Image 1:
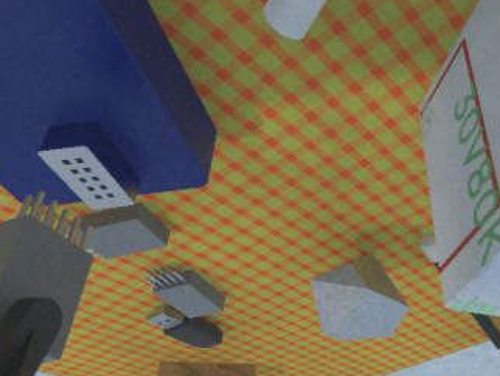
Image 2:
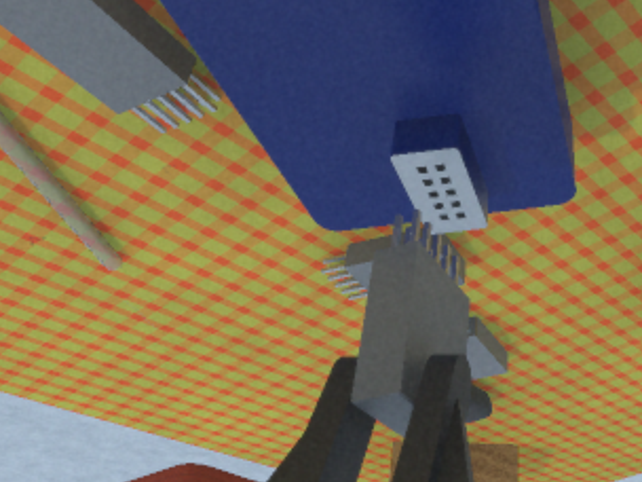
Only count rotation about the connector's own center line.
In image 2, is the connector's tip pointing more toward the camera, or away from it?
away
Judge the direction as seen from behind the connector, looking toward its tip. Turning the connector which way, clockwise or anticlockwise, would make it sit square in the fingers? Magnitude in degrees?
11° clockwise
